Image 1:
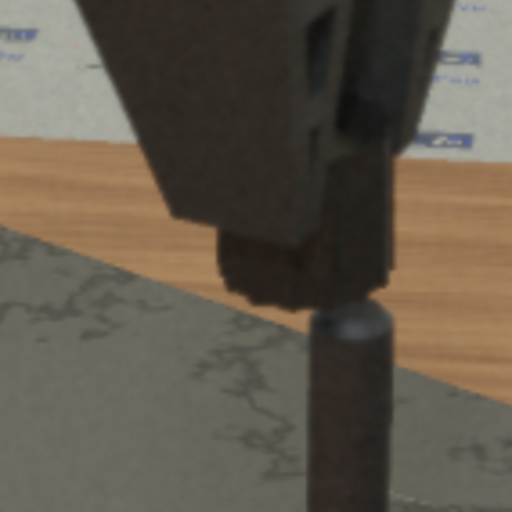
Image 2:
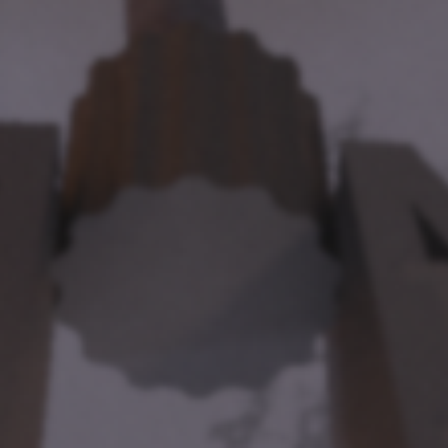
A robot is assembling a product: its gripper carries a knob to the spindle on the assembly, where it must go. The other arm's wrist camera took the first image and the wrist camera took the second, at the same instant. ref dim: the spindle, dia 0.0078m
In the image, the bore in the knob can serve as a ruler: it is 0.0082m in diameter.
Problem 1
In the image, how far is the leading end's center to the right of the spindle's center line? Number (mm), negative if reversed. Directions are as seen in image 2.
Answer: 0
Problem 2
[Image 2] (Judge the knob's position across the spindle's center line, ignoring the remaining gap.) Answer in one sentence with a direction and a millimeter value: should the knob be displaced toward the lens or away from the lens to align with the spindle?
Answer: It should be displaced 5 mm away from the lens.
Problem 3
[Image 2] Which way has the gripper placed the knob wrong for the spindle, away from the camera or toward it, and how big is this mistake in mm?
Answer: Toward the camera, 5 mm.
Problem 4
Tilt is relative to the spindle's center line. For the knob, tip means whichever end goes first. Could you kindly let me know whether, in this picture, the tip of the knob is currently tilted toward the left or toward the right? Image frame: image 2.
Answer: The tip is tilted toward the right.
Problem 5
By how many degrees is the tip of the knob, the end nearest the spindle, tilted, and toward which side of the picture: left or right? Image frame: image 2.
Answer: 4° to the right
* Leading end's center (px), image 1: (306,269)
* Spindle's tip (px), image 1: (352,309)
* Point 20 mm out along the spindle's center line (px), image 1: (356,101)
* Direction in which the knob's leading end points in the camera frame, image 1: [-0.02, 0.87, 0.49]
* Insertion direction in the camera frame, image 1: [-0.05, 0.90, 0.44]
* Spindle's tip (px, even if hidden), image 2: (190,155)
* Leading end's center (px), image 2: (195,126)
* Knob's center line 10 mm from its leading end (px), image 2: (195,235)
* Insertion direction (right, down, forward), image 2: [0.00, -0.46, 0.89]
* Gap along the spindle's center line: 3 mm
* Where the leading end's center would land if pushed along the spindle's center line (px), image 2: (191,98)
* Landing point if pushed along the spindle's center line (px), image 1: (305,299)
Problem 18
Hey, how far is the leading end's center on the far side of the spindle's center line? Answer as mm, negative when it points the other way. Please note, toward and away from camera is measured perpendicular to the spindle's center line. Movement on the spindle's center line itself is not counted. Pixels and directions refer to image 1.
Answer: 2
